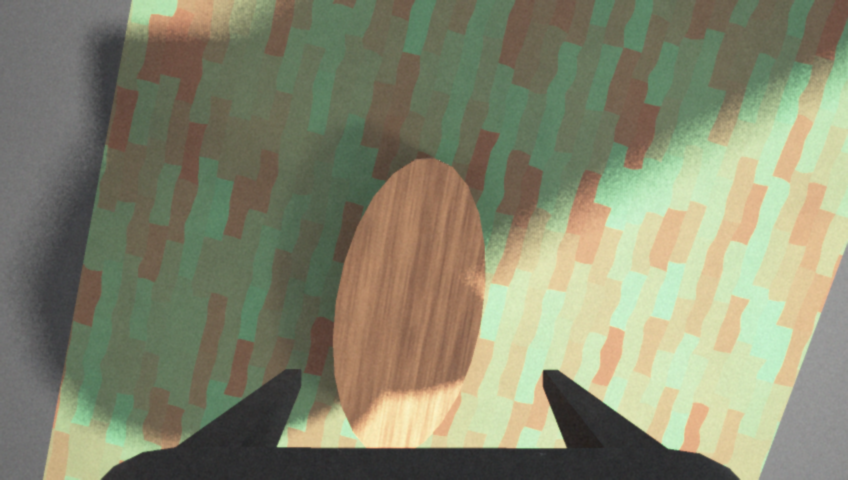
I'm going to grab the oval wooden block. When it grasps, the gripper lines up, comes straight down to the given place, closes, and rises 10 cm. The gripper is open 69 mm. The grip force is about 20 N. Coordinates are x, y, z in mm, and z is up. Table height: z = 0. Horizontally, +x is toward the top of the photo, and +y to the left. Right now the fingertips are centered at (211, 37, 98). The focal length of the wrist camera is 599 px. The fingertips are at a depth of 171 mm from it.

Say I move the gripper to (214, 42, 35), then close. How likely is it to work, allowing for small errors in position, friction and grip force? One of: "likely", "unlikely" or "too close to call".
too close to call

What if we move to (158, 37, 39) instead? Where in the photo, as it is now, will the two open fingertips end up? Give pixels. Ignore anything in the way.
(335, 448) and (509, 449)

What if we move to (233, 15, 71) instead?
(384, 281) and (596, 282)

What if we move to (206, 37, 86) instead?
(309, 380) and (534, 381)

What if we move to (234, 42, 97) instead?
(281, 297) and (526, 298)

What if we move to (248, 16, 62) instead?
(382, 232) and (587, 233)

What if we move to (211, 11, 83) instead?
(393, 358) and (615, 359)

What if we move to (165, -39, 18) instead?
(519, 409) and (680, 410)

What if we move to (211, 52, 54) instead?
(282, 331) and (475, 332)
